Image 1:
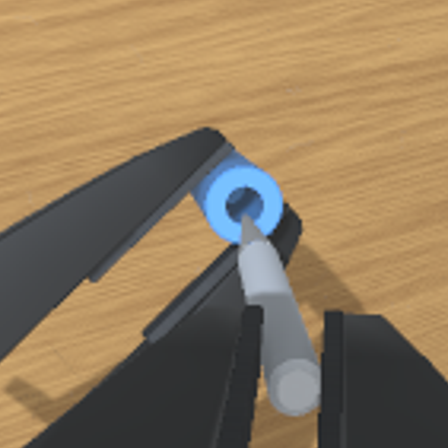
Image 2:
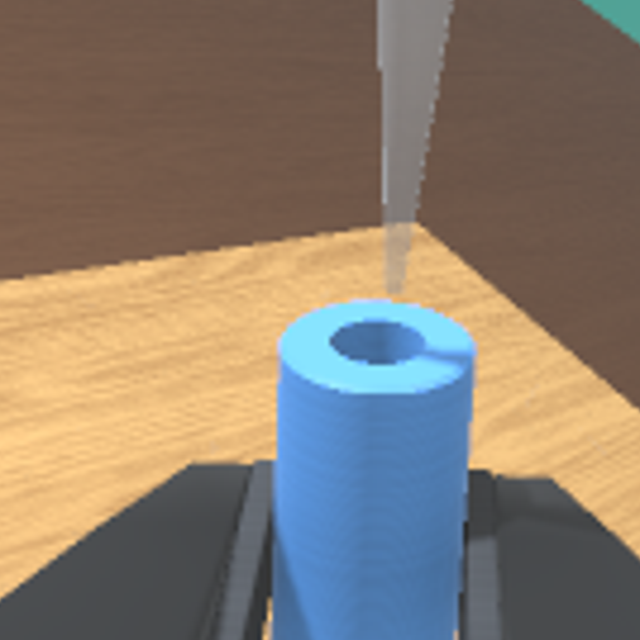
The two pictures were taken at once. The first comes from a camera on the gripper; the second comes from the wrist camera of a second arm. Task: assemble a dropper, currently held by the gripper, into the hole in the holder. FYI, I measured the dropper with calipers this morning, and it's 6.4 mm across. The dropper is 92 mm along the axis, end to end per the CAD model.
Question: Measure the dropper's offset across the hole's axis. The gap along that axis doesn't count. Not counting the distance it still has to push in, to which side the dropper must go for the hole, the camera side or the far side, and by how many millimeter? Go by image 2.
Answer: To the far side, 1.4 mm.
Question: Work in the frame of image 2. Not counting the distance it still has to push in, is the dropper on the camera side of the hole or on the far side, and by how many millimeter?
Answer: On the camera side, 1.4 mm.
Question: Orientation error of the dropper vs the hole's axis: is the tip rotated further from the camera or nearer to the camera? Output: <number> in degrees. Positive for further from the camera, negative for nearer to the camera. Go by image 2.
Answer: 5
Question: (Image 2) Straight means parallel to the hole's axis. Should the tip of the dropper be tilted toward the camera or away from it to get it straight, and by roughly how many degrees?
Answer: Toward the camera, 5°
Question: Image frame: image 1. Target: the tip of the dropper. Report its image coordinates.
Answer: (245, 217)
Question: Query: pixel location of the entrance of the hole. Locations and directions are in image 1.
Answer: (244, 205)
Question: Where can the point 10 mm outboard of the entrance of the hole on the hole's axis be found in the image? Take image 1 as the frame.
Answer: (250, 212)
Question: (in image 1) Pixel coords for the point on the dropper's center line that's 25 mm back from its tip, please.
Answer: (255, 249)
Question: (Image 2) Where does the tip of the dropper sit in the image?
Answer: (393, 290)
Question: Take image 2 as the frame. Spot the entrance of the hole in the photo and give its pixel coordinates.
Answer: (378, 342)
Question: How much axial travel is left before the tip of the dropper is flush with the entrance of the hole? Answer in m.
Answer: 0.0050 m
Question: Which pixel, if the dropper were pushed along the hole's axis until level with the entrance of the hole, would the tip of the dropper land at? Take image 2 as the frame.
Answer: (390, 351)
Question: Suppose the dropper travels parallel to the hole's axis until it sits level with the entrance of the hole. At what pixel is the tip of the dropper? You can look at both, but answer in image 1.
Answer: (242, 214)
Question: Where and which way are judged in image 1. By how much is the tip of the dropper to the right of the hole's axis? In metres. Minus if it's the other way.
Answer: -0.0004
